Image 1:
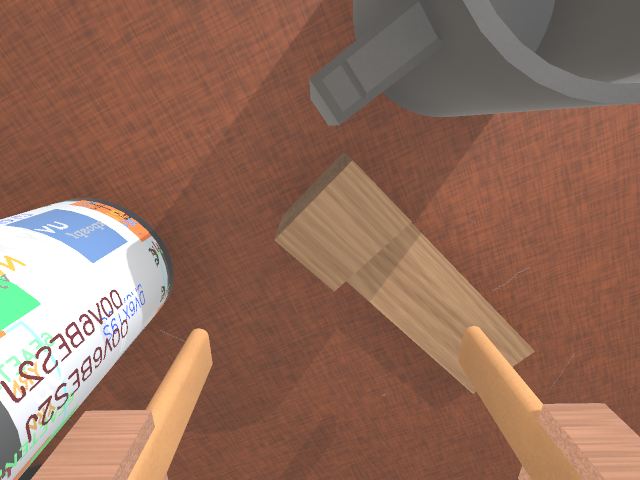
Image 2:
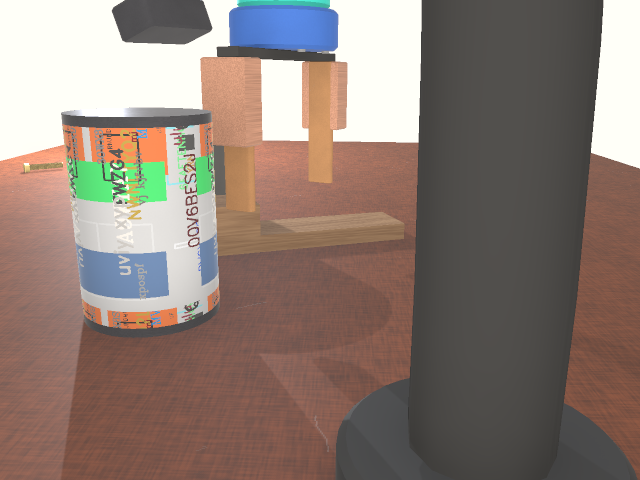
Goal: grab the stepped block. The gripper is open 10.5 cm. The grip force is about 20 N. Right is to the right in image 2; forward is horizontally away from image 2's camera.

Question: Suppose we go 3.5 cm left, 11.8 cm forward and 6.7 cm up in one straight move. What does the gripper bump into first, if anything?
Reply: Nothing
